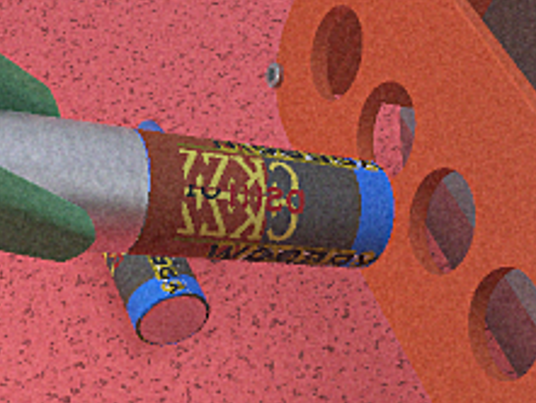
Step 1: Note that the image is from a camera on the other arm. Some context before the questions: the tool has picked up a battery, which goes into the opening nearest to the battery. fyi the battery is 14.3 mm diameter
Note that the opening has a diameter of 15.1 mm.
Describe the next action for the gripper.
It's lined up and straight, so slide it straight in.
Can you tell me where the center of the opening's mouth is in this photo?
(440, 221)
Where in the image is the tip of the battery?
(364, 214)
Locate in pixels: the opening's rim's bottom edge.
(435, 274)
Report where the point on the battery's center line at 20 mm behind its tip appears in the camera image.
(227, 201)
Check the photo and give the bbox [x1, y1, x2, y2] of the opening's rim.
[408, 167, 475, 274]
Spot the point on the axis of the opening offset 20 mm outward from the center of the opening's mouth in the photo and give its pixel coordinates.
(319, 209)
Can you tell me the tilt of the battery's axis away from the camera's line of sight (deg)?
56°
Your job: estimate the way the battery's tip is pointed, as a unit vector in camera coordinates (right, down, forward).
[0.76, 0.02, 0.65]
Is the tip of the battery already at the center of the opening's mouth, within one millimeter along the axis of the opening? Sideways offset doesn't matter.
no
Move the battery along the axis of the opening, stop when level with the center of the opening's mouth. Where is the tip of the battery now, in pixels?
(440, 222)
